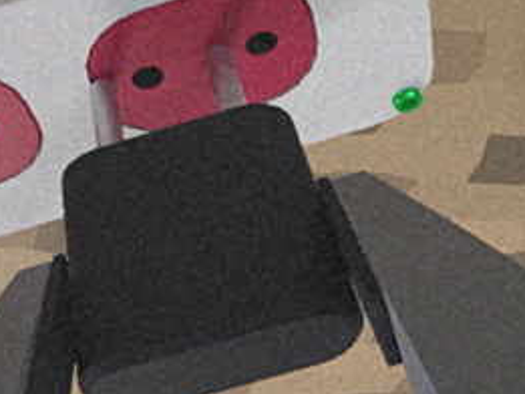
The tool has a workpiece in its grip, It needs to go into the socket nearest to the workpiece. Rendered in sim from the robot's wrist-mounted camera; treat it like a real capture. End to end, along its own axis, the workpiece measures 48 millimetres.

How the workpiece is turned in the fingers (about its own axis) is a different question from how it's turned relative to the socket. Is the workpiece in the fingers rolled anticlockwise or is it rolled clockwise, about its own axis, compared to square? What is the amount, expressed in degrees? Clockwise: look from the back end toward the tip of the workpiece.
0 degrees

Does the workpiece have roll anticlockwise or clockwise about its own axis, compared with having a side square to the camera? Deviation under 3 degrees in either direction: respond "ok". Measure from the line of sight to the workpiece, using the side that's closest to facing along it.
anticlockwise

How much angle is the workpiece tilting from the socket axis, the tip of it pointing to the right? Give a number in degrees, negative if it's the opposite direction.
0

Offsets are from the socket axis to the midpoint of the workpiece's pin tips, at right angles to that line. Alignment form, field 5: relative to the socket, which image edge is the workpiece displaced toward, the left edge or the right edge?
Left edge

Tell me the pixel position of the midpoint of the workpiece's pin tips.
(159, 69)

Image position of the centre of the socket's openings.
(204, 60)

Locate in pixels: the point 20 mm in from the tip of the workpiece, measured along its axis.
(181, 171)

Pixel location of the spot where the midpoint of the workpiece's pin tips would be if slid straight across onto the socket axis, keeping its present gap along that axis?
(204, 61)

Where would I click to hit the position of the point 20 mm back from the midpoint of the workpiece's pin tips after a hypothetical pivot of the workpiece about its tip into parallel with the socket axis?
(182, 171)

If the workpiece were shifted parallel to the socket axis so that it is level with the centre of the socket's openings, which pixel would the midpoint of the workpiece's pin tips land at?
(159, 68)
